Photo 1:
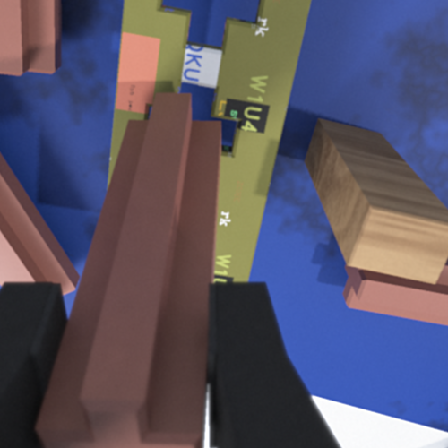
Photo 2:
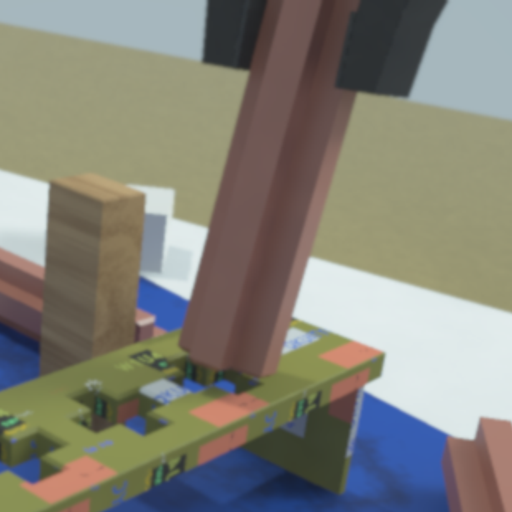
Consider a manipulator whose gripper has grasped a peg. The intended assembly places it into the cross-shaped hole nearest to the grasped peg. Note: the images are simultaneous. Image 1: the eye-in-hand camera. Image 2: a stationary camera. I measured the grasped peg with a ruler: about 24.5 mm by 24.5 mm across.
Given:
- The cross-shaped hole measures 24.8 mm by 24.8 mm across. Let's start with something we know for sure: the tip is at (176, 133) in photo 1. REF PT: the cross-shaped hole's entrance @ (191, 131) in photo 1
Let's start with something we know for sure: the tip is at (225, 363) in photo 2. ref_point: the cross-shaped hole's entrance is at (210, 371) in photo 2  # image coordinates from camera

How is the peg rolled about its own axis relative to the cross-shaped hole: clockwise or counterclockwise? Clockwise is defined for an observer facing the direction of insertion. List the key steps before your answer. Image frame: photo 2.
Across its tip, its midline runs from (188, 349) to (263, 377)
Matched to the cross-shaped hole, that would run from (192, 349) to (259, 378)
So it's rolled about 10° counterclockwise
Final answer: Counterclockwise

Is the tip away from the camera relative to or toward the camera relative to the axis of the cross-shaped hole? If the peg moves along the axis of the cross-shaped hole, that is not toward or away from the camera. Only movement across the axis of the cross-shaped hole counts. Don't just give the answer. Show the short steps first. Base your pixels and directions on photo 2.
Photo 2: tip at (225, 363), cross-shaped hole at (210, 371)
Photo 1: tip at (176, 133), cross-shaped hole at (191, 131)
Let g be the gap along the axis, d the offset away from photo 2's camera, and s the offset to the right in photo 2
s ≈ 3.3 mm
In photo 2 it looks 2.6 mm out along the axis: 0.91 g + 0.41 d = 2.6
In photo 1 it looks 1.2 mm out along the axis: 0.27 g + 0.79 d + 0.55 s = 1.2
Solving: g = 3.8 mm, d = -2.1 mm
Final answer: Toward

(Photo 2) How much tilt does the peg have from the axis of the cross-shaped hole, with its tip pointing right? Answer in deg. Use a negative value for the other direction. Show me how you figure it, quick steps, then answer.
Tip at (225, 363)
50 mm back along its center line: (278, 169)
If it were straight, that would be at (249, 170)
The difference has a component of 29.3 px right
At about 4.2 px/mm, that's 29.3 / 4.2 = 7.0 mm
Its tail end leans asin(7.0 / 50) = 8° that way, so its tip points left
Final answer: -8

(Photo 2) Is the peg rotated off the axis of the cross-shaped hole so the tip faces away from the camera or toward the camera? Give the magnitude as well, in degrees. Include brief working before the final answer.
If it were straight, the peg would be seen about 66° from end-on
It's seen about 78° from end-on
Its tail end leans 78 - 66 = 12° away from the camera, so its tip points toward the camera
Final answer: Toward, 12°

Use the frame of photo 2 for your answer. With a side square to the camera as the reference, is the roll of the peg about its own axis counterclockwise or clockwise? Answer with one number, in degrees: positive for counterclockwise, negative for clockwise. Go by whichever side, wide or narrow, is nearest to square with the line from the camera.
-24

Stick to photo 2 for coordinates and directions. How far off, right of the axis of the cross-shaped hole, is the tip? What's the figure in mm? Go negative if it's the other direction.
3.3

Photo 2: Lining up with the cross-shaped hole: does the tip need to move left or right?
Left
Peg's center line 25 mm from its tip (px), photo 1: (166, 185)
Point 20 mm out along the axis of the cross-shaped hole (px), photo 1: (188, 153)
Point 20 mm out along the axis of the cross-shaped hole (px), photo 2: (219, 299)
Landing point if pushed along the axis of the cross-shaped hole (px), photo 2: (223, 376)
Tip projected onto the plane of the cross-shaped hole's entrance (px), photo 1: (176, 129)

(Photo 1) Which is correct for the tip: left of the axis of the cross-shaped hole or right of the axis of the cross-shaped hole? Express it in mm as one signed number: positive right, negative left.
-4.0

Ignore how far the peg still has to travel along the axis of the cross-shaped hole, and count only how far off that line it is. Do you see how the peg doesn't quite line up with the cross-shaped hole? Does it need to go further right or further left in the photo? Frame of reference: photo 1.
It needs to go further right.

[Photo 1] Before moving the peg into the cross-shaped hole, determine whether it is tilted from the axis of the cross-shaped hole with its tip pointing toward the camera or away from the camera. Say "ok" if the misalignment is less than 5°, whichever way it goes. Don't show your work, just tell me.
Toward

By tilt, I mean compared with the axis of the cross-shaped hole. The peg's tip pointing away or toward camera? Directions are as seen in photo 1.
toward
